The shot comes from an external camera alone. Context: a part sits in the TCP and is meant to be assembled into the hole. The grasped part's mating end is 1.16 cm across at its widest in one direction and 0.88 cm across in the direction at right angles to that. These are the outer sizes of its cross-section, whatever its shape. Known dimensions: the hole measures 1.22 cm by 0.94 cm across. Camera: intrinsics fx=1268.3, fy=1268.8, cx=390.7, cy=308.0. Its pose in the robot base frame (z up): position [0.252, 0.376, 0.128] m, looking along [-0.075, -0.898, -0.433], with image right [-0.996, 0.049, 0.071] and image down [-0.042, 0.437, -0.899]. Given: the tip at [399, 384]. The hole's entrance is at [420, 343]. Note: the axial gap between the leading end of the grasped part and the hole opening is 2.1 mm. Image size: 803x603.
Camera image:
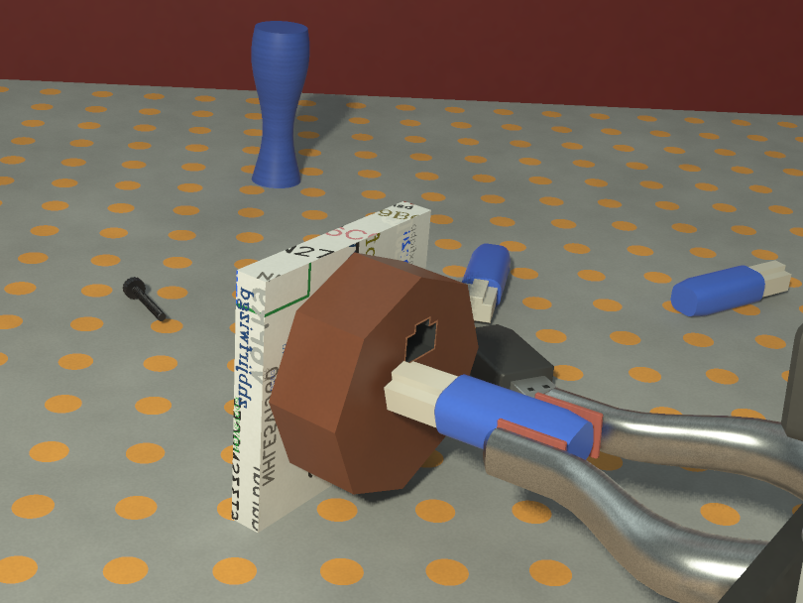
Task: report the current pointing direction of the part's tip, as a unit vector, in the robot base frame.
[0.77, -0.64, -0.07]
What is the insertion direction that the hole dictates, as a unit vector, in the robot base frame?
[0.77, -0.64, 0.00]
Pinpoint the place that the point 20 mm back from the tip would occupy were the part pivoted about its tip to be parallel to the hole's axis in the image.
[468, 414]
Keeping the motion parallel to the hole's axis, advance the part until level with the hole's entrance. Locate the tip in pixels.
[392, 381]
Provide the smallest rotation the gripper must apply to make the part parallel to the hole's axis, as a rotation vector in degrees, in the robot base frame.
[-2, -3, 0]
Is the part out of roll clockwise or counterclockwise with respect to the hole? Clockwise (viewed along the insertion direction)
counterclockwise
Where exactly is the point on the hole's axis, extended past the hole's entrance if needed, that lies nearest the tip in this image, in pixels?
[427, 346]
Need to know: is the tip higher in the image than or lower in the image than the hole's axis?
lower
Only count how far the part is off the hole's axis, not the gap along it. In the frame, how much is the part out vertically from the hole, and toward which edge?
11.2 mm, toward the bottom edge
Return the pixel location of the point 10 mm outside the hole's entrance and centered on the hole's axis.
[454, 357]
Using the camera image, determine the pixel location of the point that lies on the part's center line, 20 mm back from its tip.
[469, 409]
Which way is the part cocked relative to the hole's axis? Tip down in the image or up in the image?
down
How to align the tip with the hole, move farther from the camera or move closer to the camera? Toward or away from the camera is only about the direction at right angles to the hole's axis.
farther
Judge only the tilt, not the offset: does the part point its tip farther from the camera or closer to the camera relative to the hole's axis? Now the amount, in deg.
2.0° farther
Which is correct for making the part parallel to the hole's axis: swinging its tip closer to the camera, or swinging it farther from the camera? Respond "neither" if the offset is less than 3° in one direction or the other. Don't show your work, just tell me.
neither
